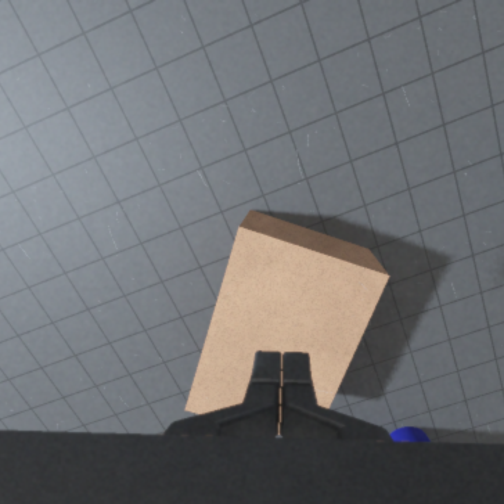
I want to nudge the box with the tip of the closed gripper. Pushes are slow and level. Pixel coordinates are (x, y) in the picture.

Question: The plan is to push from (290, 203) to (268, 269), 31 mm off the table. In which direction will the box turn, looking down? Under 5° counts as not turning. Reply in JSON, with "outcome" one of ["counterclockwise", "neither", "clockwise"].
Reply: {"outcome": "counterclockwise"}

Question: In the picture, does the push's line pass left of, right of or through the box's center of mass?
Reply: Left of it

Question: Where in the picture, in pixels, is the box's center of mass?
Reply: (281, 325)

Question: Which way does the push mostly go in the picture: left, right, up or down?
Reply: down
